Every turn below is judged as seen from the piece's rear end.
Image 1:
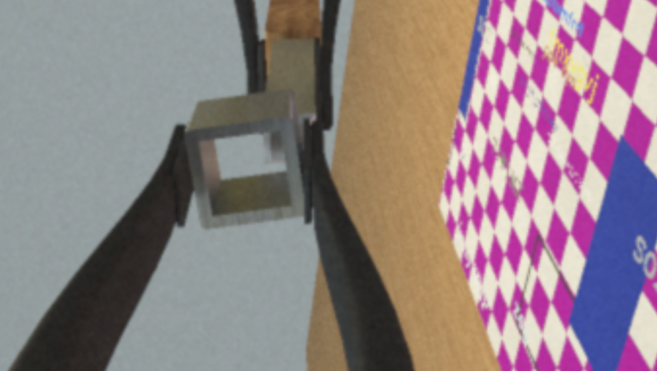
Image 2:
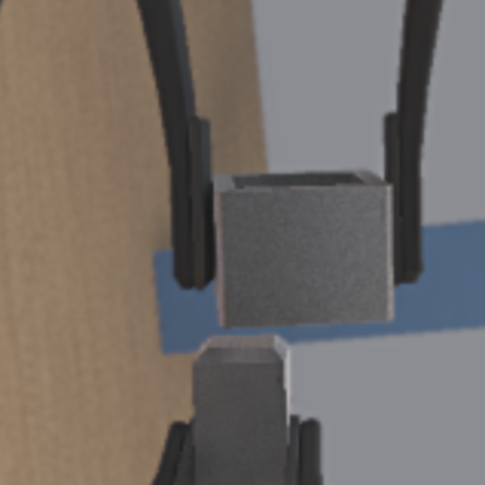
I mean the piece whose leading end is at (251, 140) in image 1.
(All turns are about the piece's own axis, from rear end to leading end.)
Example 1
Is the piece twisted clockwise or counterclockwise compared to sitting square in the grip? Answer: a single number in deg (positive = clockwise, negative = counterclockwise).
-7

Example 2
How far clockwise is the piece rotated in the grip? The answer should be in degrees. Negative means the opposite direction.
-7
